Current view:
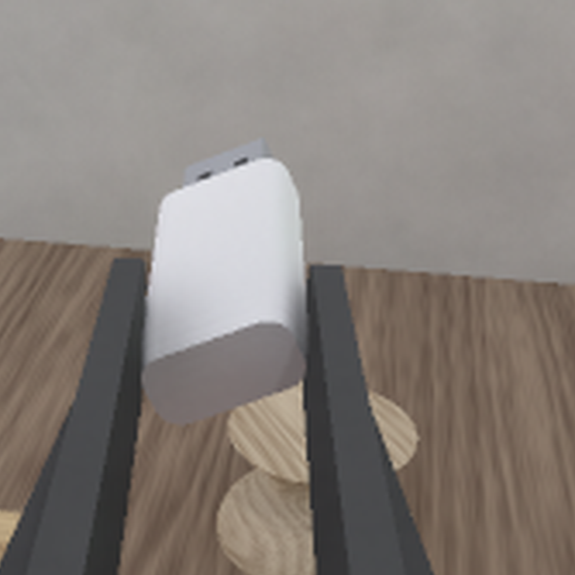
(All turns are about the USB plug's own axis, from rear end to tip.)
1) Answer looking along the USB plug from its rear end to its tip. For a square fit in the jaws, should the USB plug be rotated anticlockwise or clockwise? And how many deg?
clockwise, 25°
